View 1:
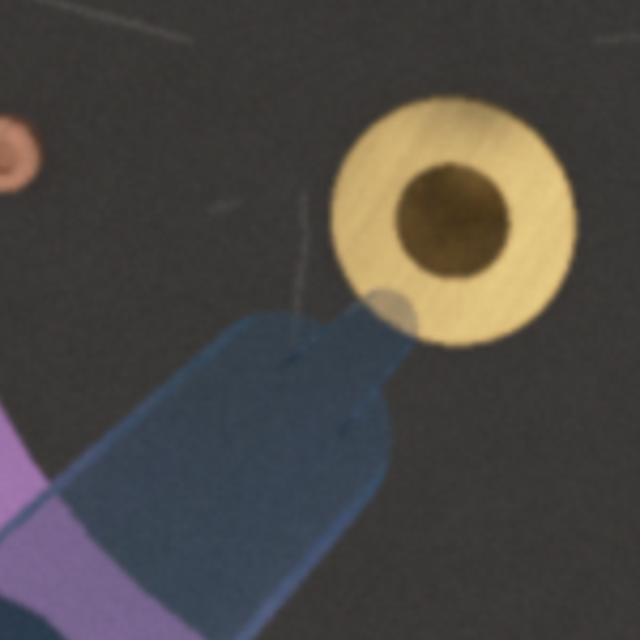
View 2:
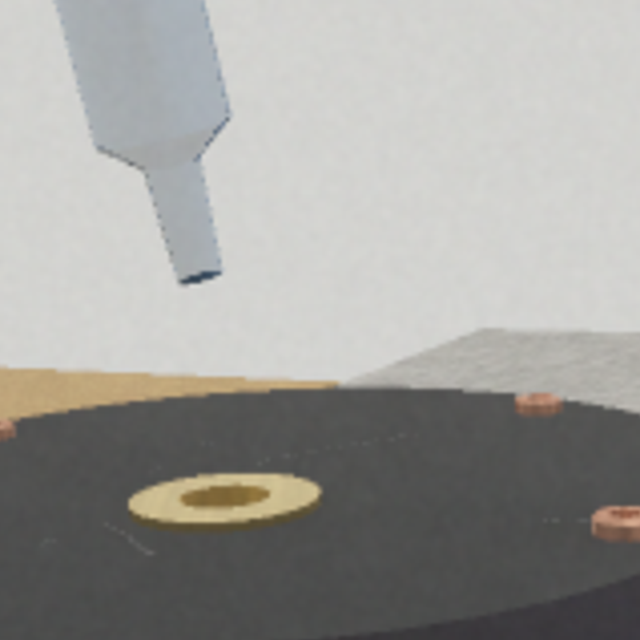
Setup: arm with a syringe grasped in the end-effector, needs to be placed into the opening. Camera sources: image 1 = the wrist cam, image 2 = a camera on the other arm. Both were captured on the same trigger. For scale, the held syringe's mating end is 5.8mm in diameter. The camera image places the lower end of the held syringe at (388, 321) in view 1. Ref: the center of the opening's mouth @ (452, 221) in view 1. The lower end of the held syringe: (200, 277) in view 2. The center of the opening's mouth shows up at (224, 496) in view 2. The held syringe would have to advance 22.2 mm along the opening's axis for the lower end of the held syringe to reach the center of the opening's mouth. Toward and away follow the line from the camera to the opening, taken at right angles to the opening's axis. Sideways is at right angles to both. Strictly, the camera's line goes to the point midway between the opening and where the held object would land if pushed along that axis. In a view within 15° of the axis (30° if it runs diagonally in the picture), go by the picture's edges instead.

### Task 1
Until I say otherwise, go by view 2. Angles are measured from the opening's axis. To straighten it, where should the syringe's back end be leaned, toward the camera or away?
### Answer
It should be leaned away from the camera.
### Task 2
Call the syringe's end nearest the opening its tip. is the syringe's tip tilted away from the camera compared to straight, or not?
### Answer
yes
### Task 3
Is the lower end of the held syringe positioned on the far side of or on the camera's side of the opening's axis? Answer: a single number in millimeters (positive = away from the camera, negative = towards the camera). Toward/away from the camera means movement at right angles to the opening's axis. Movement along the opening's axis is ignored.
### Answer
+1.4
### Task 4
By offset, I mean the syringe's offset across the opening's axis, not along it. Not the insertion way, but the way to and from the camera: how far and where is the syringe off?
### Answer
1.4 mm too far from the camera
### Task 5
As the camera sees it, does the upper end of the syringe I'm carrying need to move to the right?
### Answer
Yes
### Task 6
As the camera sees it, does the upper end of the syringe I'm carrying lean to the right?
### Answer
No
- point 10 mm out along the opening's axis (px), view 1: (427, 273)
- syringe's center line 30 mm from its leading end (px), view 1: (163, 549)
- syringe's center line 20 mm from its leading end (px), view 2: (149, 76)
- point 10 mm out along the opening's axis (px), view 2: (218, 399)
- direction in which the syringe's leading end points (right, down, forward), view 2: [0.21, 0.92, 0.32]
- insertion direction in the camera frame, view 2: [0.05, 0.98, 0.21]
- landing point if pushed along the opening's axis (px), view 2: (215, 493)
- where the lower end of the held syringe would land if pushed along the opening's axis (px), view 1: (449, 200)
